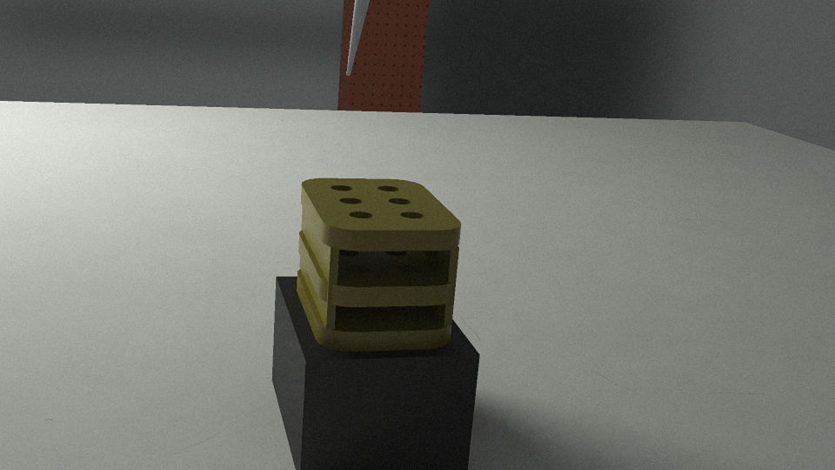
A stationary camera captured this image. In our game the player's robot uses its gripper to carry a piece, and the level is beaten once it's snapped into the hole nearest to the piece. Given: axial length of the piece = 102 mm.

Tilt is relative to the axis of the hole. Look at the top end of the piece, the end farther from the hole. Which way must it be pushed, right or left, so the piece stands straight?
Left
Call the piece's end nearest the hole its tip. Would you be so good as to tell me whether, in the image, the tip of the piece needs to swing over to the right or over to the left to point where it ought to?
It needs to swing 7° over to the right.
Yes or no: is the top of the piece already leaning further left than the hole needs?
no
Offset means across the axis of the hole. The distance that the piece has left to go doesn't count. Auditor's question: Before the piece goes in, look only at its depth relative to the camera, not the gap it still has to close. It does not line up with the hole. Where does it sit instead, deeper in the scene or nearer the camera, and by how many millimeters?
Nearer the camera, 4.6 mm
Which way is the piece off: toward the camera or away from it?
Toward the camera, 4.6 mm.
